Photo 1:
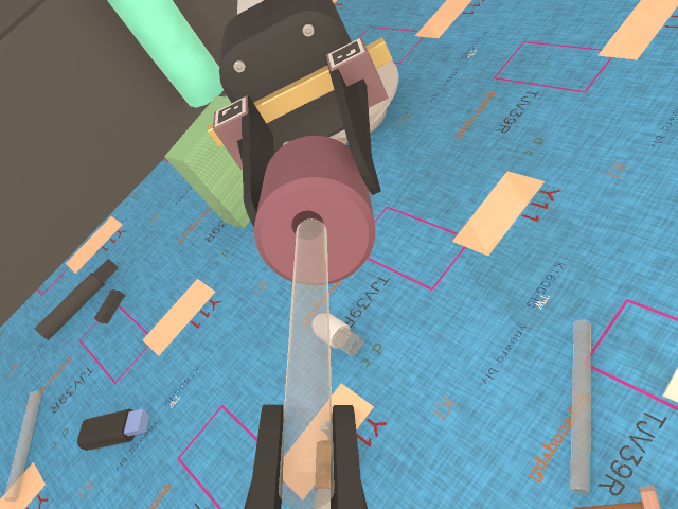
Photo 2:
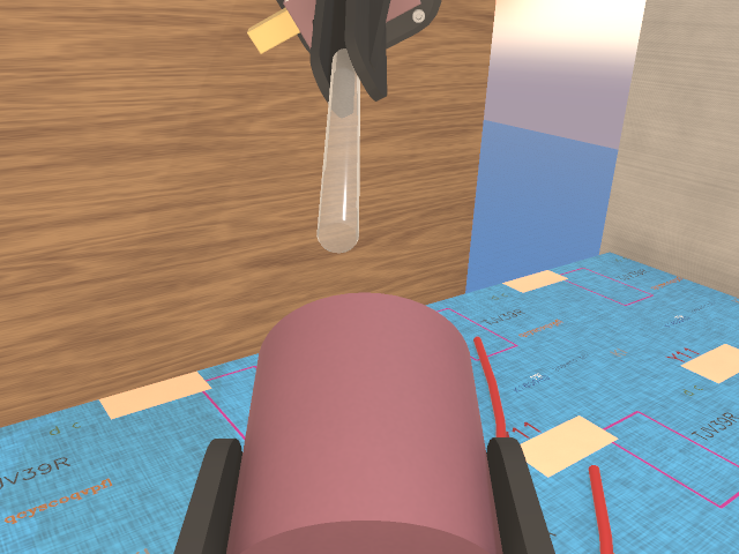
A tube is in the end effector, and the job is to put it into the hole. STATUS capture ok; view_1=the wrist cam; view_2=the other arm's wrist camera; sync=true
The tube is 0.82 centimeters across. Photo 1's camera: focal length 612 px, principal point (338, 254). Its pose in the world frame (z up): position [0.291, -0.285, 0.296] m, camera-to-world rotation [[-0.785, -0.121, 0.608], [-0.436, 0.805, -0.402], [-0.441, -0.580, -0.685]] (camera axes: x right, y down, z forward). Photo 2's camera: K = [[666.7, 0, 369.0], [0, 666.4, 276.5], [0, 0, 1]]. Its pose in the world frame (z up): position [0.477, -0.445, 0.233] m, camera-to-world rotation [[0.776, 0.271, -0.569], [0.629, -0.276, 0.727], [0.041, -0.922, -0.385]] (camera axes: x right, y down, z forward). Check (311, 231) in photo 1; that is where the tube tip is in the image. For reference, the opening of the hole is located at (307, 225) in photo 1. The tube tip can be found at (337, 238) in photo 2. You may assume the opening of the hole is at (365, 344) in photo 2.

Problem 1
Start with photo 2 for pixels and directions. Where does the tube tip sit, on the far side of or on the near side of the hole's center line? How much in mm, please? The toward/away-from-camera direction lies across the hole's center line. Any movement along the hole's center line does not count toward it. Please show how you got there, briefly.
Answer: Photo 2: tip at (337, 238), hole at (365, 344)
Photo 1: tip at (311, 231), hole at (307, 225)
Let g be the gap along the axis, d the offset away from photo 2's camera, and s the offset to the right in photo 2
s ≈ -5.5 mm
In photo 2 it looks 20.5 mm out along the axis: 0.72 g - 0.69 d - 0.02 s = 20.5
In photo 1 it looks 1.5 mm out along the axis: 0.44 g + 0.77 d + 0.46 s = 1.5
Solving: g = 21.5 mm, d = -7.1 mm
Final answer: Near side, 7.1 mm
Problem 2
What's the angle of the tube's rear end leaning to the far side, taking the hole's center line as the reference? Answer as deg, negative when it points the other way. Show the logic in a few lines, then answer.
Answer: Tip at (337, 238)
50 mm back along its center line: (343, 117)
If it were straight, that would be at (343, 117)
The difference has a component of 0.0 px to the near side
At about 3.65 px/mm, that's 0.0 / 3.65 = 0.0 mm
Its rear end leans asin(0.0 / 50) = 0° that way
Final answer: 0
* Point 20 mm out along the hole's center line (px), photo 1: (306, 257)
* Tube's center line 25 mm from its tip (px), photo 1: (310, 279)
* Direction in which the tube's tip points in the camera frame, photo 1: [-0.03, -0.48, 0.87]
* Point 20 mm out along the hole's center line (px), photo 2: (365, 271)
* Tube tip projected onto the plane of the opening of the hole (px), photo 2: (334, 314)
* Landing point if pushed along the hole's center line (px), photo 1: (312, 198)
